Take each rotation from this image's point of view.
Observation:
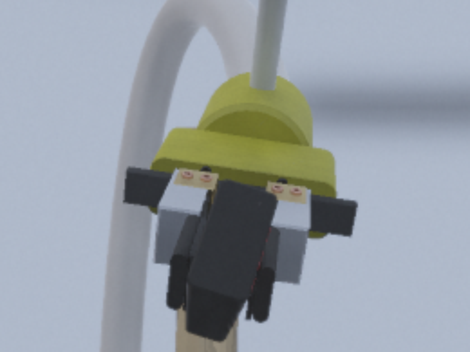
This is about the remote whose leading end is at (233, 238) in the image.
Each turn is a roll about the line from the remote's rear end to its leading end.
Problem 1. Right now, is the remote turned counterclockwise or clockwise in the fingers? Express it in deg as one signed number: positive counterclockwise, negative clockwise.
-8
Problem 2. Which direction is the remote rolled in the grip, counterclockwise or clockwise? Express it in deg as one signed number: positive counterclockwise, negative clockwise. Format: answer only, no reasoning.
-8
